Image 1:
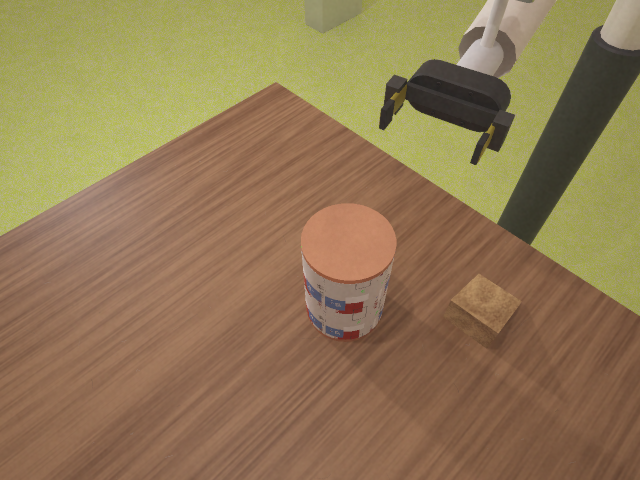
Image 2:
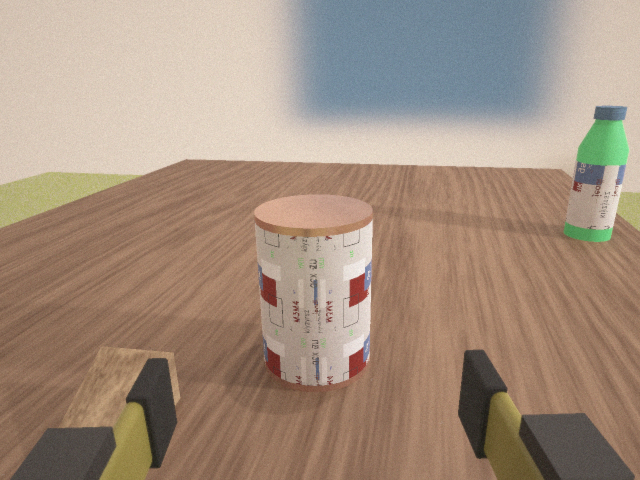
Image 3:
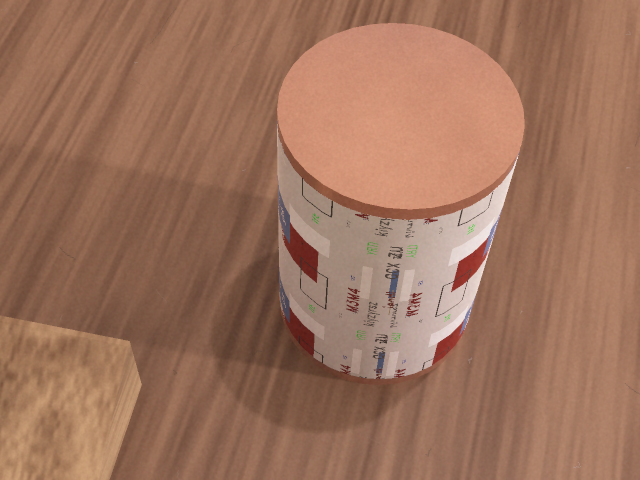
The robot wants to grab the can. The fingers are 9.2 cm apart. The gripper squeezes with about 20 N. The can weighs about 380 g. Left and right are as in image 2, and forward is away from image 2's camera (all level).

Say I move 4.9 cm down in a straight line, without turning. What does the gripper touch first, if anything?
Nothing
